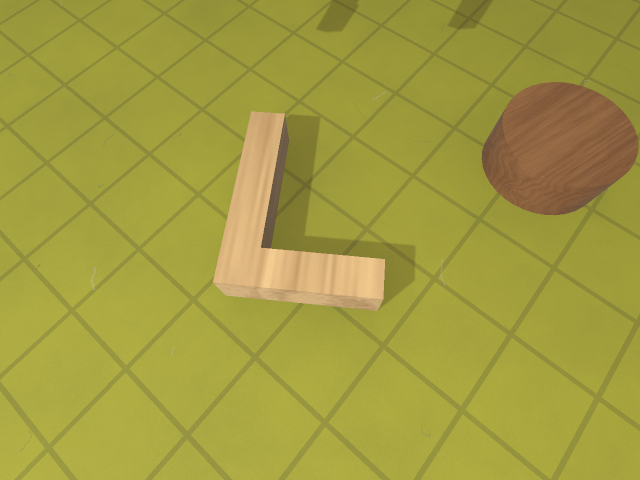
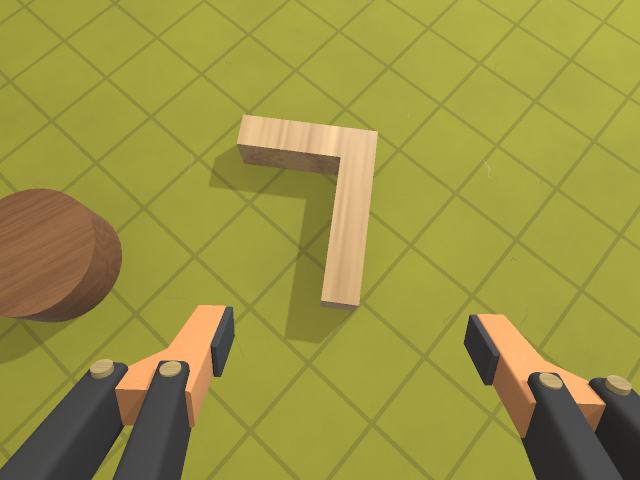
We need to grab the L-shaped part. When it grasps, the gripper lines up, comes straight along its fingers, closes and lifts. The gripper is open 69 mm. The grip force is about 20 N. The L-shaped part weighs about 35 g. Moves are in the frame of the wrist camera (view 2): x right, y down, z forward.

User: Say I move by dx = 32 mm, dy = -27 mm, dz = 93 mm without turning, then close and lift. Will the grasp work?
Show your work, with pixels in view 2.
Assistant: Open fingertips: (331, 235) and (461, 239)
Their height above the table: 6 mm
Way in: a finger hits the L-shaped part at (325, 265).
Answer: No

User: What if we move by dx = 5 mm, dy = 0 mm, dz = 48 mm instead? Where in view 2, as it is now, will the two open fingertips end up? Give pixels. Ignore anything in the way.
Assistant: (270, 297) and (435, 303)

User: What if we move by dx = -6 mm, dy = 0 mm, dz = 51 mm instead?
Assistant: (245, 296) and (407, 301)

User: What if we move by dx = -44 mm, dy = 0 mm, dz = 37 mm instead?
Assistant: (141, 301) and (317, 307)

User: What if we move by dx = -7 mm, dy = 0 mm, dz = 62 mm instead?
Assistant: (248, 293) and (401, 298)

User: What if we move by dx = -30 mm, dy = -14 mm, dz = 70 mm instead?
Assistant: (202, 261) and (347, 266)

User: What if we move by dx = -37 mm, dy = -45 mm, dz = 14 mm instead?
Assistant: (133, 178) and (340, 185)

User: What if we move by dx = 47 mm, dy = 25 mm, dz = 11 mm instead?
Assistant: (387, 392) and (599, 398)
